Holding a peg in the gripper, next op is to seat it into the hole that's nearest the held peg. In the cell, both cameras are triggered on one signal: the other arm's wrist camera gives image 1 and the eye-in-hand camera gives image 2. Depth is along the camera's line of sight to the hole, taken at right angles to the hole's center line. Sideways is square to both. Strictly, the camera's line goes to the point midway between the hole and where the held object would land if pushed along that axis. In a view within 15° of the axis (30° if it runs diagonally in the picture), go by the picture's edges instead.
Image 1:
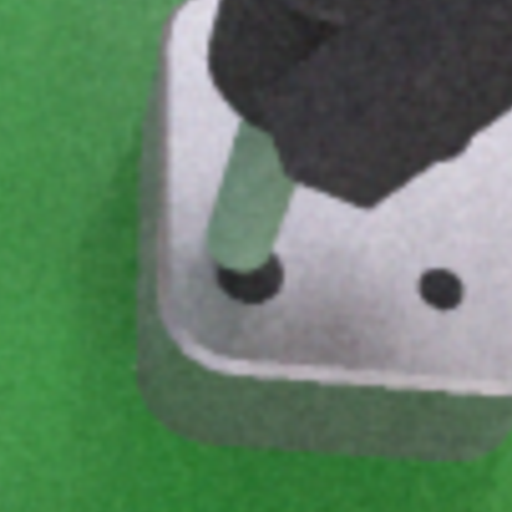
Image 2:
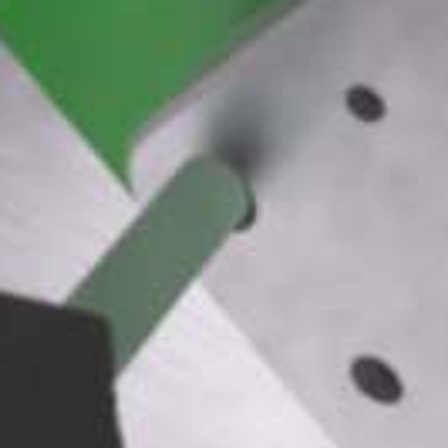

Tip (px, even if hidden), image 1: (237, 244)
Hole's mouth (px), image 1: (249, 272)
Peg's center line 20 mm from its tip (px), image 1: (277, 126)
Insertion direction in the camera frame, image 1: [0.03, 0.40, 0.91]
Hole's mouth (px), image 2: (221, 198)
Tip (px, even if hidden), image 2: (217, 184)
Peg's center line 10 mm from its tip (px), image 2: (160, 253)
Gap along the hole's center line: 1 mm
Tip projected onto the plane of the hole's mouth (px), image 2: (225, 175)
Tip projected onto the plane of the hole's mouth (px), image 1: (235, 251)
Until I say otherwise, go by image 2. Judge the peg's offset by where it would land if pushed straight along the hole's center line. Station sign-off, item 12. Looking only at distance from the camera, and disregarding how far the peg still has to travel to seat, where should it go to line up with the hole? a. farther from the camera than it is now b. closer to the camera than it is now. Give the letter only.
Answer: a
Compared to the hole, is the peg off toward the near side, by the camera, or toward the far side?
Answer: Toward the near side, 2 mm.
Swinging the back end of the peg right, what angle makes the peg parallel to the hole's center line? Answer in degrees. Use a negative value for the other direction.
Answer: -1
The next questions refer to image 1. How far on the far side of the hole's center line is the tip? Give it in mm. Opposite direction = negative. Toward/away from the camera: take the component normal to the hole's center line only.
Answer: +2
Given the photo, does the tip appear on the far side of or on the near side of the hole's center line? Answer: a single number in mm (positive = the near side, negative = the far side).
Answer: -2
